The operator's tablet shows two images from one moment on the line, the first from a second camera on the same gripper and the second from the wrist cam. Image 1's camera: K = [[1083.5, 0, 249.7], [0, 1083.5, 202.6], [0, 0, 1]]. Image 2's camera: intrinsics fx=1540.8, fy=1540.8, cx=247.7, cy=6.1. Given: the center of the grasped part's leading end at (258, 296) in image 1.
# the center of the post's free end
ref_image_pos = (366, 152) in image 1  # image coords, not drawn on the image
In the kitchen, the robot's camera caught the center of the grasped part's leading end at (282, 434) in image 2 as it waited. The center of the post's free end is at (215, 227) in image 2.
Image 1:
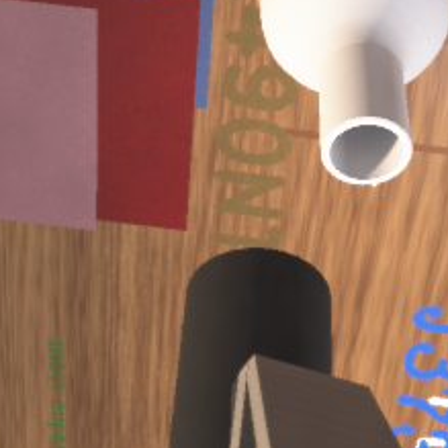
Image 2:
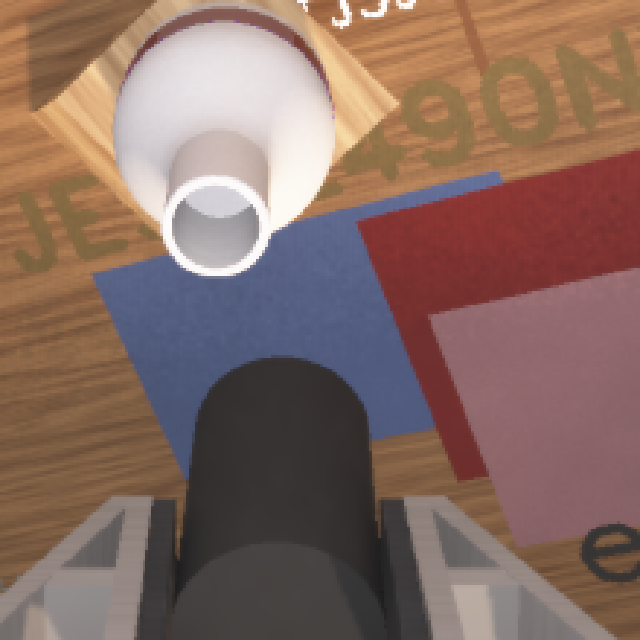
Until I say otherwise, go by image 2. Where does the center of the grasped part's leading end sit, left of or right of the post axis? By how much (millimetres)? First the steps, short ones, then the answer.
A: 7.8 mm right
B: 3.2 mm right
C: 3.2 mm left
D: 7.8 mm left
Leading end at (282, 434), post at (215, 227)
Gap along the axis ≈ 24.6 mm
Pushed straight on, it lands at (280, 326)
Its miss has a component of 67.6 px right
Scale that way ≈ 8.67 px/mm
Offset = 67.6 / 8.67 = 7.8 mm
=> A

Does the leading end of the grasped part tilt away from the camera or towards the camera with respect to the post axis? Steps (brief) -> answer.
If it were straight, the grasped part would be seen about 29° from end-on
It's seen about 31° from end-on
Its rear end leans 31 - 29 = 2° away from the camera, so its leading end points towards the camera
=> Towards

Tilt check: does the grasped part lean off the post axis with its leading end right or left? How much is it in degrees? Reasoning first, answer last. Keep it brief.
Leading end at (282, 434)
30 mm back along its center line: (278, 628)
If it were straight, that would be at (285, 620)
The difference has a component of 7.0 px left
At about 12.22 px/mm, that's 7.0 / 12.22 = 0.6 mm
Its rear end leans asin(0.6 / 30) = 1° that way, so its leading end points right
=> Right, 1°

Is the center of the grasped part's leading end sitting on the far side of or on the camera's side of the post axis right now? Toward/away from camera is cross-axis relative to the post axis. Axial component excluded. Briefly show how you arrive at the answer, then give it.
Image 2: leading end at (282, 434), post at (215, 227)
Image 1: leading end at (258, 296), post at (366, 152)
Let g be the gap along the axis, d the offset away from image 2's camera, and s the offset to the right in image 2
s ≈ 7.8 mm
In image 2 it looks 20.0 mm out along the axis: 0.37 g + 0.93 d - 0.05 s = 20.0
In image 1 it looks 16.4 mm out along the axis: 0.67 g - 0.41 d + 0.62 s = 16.4
Solving: g = 24.7 mm, d = 12.1 mm
=> Far side
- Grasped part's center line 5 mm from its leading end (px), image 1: (257, 328)
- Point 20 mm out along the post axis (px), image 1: (374, 261)
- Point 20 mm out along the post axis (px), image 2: (209, 301)
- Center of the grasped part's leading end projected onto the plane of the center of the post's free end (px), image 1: (262, 160)
